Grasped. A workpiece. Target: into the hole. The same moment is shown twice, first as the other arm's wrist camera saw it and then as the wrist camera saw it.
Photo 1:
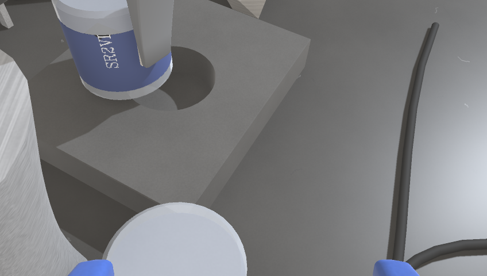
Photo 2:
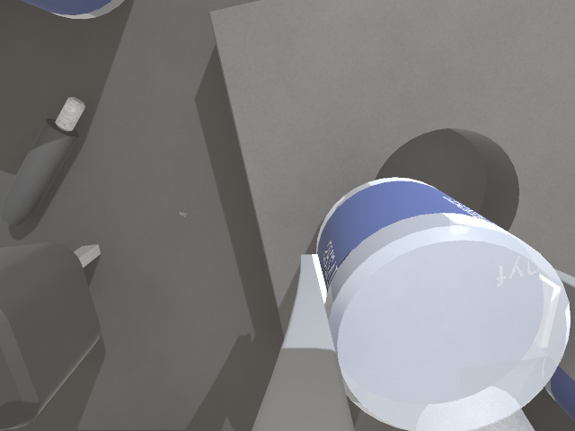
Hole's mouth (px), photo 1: (170, 76)
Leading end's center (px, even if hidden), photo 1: (127, 69)
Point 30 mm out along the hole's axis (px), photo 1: (164, 29)
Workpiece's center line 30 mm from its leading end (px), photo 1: (115, 20)
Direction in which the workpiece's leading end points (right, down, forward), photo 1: [-0.02, 0.62, 0.78]
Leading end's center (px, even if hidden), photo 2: (388, 248)
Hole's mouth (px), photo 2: (443, 205)
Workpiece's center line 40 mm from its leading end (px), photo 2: (431, 317)
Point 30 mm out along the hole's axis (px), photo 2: (494, 237)
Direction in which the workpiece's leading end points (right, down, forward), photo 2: [0.03, -0.28, 0.96]
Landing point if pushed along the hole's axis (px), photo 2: (386, 244)
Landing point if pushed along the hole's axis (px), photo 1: (128, 74)
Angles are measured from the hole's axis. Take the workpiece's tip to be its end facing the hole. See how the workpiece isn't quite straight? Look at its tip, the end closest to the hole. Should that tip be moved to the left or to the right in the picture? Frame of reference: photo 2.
Left
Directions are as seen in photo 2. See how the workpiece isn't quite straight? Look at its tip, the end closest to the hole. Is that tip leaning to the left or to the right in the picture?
Right
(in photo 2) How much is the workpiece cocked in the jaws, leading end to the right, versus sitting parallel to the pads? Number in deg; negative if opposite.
+3
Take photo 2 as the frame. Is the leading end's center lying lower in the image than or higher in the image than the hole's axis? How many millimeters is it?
Lower, 13.3 mm
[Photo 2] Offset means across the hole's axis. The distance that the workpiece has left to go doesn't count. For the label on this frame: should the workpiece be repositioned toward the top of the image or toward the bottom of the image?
Top
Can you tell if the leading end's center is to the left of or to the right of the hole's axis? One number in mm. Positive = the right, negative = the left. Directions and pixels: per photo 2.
-16.8
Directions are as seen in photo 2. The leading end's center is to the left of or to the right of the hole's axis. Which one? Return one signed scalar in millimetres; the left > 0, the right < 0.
+16.8
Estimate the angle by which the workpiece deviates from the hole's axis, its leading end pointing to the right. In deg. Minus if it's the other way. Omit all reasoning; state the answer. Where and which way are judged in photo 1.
+1
